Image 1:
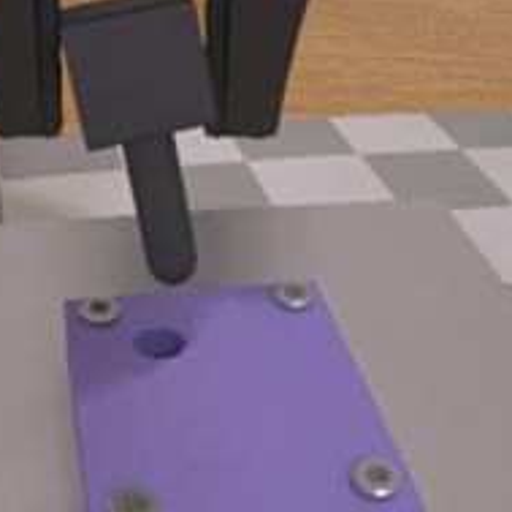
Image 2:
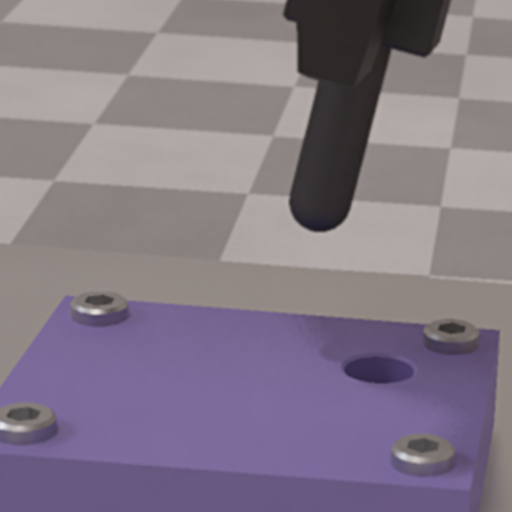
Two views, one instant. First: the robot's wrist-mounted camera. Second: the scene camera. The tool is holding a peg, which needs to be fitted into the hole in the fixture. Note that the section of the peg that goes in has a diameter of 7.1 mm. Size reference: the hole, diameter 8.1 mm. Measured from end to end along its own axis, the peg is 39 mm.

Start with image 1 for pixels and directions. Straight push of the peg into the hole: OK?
No. Tilt the peg's back end 12° right and 9° to the near side, pivoting on its lower end. Shift the peg 2.2 mm left and 7.8 mm to the far side. Then slide it straight in.
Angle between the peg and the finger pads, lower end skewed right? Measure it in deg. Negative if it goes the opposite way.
11
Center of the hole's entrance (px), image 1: (160, 341)
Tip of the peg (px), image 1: (176, 282)
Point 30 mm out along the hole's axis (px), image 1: (163, 168)
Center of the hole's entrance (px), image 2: (379, 367)
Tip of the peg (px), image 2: (312, 230)
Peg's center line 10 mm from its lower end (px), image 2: (334, 145)
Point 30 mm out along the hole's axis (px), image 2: (390, 119)
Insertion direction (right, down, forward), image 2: [-0.08, 0.94, 0.34]
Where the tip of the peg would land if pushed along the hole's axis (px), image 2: (308, 364)
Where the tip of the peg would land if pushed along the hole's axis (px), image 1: (173, 374)
